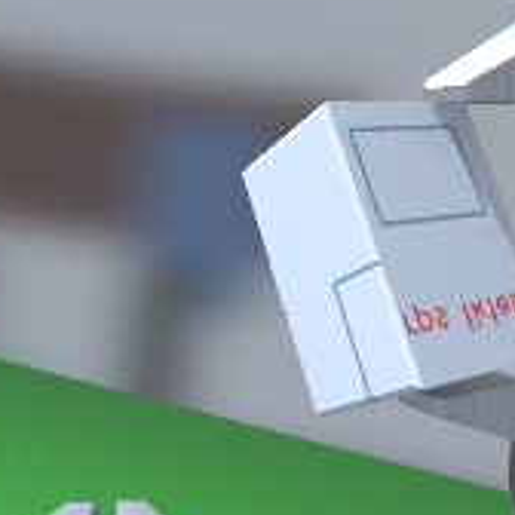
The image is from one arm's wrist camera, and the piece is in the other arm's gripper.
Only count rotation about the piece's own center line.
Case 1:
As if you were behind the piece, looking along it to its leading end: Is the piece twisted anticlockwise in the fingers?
no
